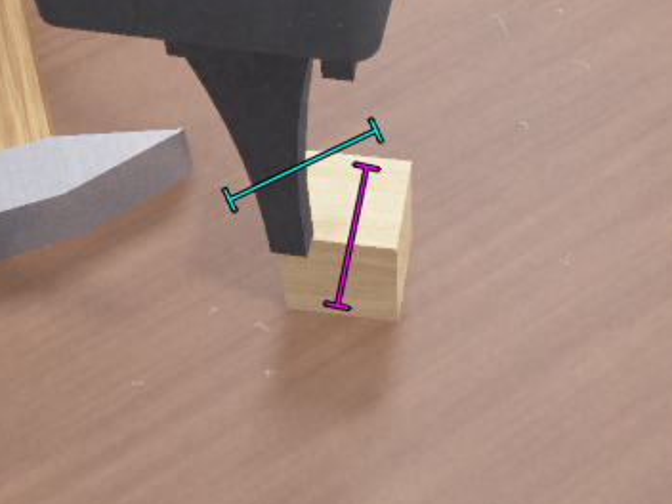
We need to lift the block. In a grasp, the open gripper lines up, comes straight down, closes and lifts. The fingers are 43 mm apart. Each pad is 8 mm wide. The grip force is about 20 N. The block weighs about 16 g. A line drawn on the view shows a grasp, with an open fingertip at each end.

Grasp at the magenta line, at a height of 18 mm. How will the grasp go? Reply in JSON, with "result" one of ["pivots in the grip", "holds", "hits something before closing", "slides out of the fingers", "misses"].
{"result": "holds"}
